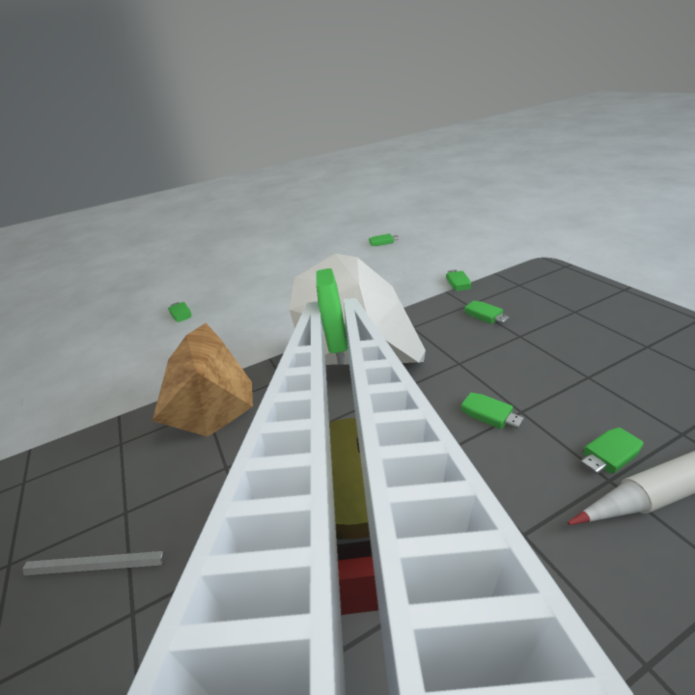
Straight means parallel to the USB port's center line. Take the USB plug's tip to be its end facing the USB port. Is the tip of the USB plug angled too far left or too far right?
Too far right
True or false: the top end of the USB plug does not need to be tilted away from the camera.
True
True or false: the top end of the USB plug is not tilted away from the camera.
False
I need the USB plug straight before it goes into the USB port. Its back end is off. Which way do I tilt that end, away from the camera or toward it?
Toward the camera.
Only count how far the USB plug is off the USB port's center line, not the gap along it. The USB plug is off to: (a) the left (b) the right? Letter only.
a
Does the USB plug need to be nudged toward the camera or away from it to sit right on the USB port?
Toward it
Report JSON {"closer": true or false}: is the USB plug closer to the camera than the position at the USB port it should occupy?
{"closer": false}
